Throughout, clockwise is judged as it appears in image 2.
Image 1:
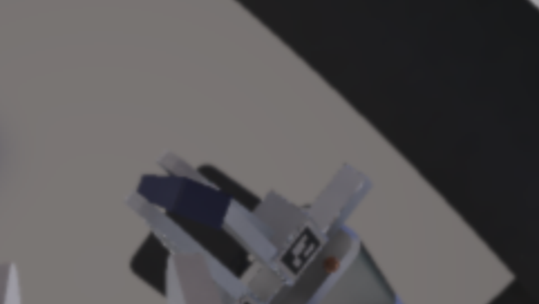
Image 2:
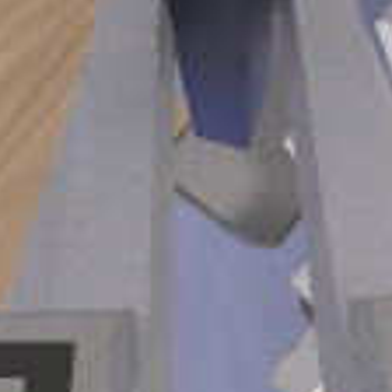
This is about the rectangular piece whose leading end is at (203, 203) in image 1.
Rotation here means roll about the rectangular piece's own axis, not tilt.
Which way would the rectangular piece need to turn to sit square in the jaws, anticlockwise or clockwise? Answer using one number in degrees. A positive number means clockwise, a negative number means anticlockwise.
-19
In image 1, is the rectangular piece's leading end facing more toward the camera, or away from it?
Toward
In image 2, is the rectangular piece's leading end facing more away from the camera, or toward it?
Away
